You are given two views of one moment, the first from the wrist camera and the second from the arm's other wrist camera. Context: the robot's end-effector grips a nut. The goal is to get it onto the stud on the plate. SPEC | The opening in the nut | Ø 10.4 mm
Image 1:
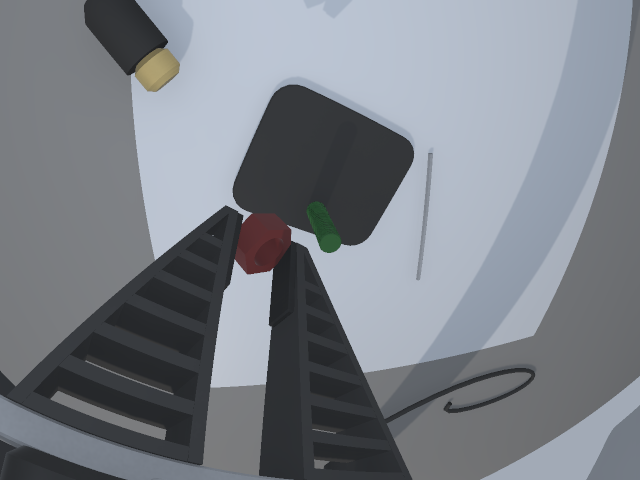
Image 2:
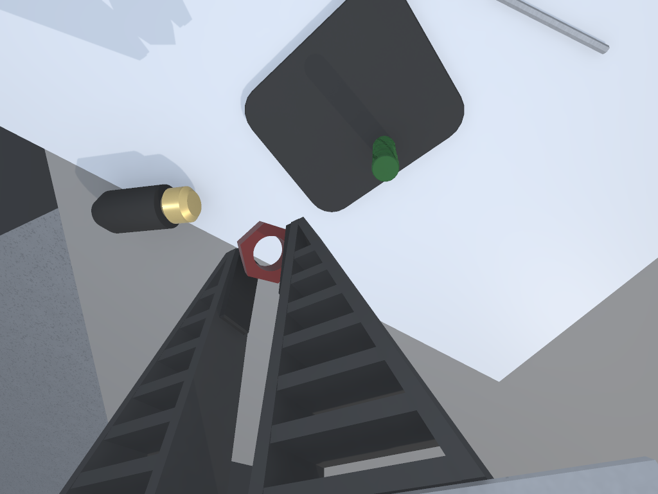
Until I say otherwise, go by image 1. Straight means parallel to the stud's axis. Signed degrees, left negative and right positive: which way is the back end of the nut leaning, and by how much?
+25.2°
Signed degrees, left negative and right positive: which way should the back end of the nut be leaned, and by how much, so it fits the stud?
-25.2°
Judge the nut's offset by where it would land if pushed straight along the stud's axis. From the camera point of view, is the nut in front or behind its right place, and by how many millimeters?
In front, 32 mm
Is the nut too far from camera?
No
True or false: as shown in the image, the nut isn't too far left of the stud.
False
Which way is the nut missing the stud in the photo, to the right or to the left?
It's missing it to the left.
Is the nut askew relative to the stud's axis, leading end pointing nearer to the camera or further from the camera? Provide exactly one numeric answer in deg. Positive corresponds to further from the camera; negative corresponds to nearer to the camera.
-24.9
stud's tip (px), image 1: [330, 243]
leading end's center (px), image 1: [253, 234]
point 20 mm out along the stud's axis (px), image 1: [342, 270]
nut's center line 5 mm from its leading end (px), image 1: [262, 244]
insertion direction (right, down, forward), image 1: [-0.20, -0.50, 0.84]
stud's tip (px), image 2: [385, 168]
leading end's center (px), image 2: [265, 249]
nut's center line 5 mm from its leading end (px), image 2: [269, 251]
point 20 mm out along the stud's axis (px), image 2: [386, 187]
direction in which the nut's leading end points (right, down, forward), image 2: [-0.37, -0.14, 0.92]
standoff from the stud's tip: 0.032 m
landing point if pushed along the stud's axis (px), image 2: [288, 210]
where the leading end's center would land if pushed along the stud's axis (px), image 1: [250, 194]
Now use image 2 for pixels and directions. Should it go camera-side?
Yes.
